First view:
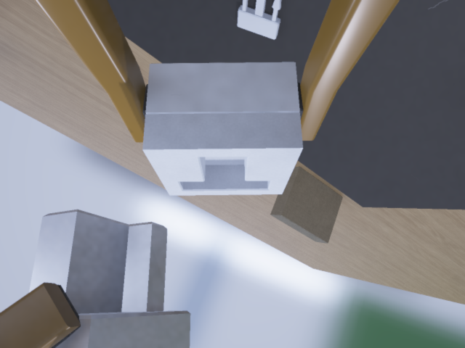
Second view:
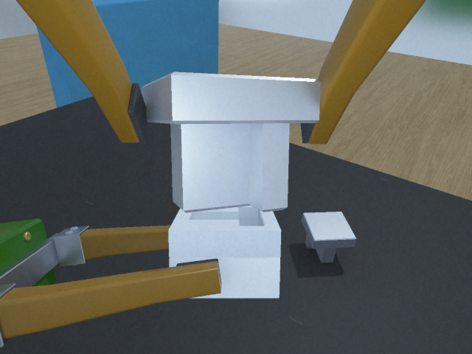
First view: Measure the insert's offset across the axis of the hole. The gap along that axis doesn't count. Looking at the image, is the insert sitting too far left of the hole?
Yes
